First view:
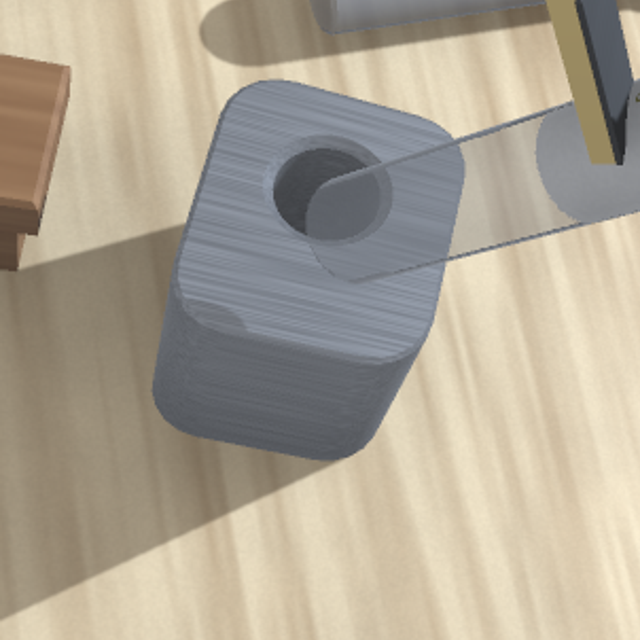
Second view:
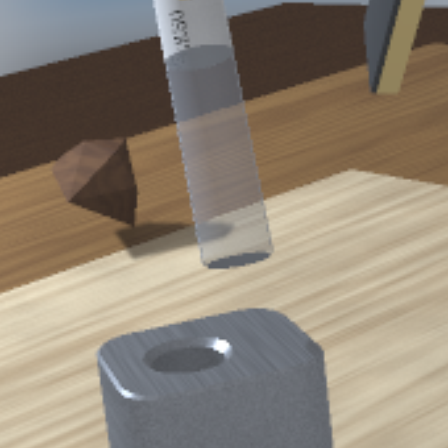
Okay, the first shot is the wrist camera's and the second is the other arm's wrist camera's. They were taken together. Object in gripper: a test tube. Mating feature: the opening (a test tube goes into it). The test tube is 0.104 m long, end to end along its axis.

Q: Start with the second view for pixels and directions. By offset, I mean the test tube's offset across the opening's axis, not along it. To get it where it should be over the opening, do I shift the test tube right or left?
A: left

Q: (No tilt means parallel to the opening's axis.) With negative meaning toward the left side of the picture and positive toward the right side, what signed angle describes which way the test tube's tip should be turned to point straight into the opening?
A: -4°

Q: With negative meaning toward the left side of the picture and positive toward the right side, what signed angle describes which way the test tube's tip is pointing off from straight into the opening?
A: +4°

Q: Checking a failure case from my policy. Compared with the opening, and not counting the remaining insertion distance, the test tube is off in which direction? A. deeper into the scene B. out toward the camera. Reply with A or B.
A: A

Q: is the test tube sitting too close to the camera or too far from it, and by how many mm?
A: too far from the camera, 8 mm

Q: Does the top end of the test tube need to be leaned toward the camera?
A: Yes

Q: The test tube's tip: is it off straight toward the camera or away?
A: Toward, by 30°.

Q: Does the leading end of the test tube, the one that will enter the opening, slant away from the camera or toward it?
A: toward
